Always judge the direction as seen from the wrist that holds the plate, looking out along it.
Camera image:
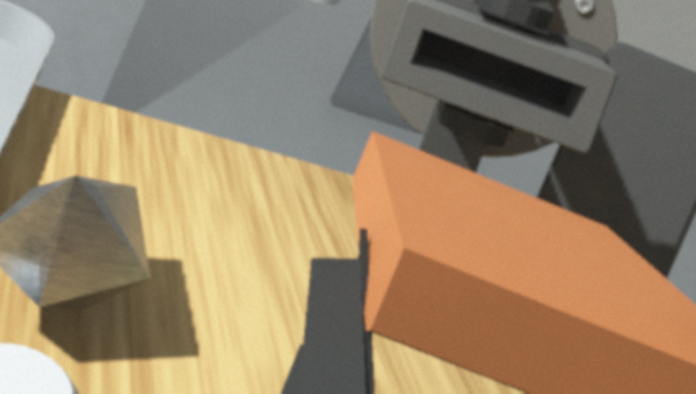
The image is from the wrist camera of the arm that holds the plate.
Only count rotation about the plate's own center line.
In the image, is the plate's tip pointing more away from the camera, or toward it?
Away

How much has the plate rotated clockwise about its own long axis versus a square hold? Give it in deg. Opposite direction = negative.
20
